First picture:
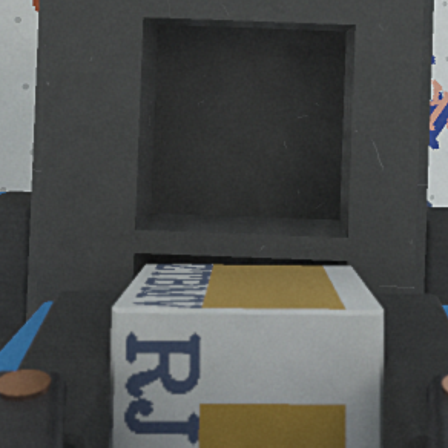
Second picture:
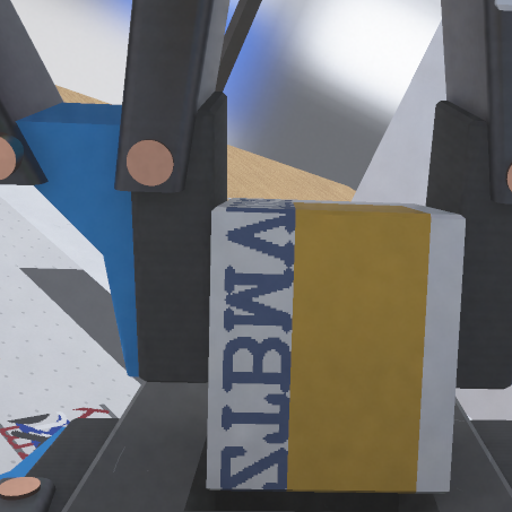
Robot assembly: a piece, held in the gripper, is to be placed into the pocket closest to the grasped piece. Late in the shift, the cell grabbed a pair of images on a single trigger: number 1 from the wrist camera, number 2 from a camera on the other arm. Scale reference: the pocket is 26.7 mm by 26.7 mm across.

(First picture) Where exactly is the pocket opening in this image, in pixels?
(236, 364)

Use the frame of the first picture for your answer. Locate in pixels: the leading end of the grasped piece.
(247, 368)

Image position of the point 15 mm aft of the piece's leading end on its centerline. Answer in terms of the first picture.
(247, 403)

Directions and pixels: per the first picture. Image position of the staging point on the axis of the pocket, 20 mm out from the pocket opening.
(228, 421)

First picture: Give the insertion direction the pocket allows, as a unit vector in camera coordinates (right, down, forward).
[0.01, 0.01, 1.00]

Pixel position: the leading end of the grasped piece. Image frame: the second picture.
(321, 446)

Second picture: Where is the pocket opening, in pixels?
(310, 453)

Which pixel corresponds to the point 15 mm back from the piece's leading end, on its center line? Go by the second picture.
(326, 326)

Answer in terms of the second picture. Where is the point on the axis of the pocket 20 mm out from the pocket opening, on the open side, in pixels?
(312, 295)

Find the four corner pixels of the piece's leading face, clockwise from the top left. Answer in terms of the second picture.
(228, 409), (403, 413), (444, 493), (210, 490)

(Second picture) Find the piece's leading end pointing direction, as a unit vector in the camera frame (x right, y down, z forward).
[-0.03, 0.99, 0.11]

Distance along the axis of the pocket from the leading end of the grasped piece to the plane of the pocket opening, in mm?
1.1 mm

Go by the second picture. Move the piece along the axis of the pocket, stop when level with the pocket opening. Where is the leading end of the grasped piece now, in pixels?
(321, 454)

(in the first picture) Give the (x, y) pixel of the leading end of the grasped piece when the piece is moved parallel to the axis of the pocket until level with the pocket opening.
(247, 366)

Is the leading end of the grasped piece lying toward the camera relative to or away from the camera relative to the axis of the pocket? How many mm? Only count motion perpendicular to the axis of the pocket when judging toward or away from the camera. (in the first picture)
0.1 mm away

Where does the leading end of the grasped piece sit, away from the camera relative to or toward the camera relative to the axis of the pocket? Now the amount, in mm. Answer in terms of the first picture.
0.1 mm away

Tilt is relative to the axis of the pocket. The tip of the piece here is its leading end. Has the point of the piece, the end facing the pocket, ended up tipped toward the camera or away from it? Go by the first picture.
Away from it

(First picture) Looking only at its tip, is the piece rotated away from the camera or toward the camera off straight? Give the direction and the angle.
Away from the camera, 3°

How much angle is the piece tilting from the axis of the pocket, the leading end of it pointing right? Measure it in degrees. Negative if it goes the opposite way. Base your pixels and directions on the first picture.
-1

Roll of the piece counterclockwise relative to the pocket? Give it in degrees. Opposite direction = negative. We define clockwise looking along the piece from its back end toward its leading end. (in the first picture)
1

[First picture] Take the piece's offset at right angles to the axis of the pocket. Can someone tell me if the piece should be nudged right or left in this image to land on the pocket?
It should be nudged left.

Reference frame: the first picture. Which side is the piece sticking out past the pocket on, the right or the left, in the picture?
right

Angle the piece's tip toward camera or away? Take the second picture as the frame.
away

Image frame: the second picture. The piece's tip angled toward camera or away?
toward

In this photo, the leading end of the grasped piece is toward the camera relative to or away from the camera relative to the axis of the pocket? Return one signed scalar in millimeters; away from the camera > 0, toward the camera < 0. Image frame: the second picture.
-0.2
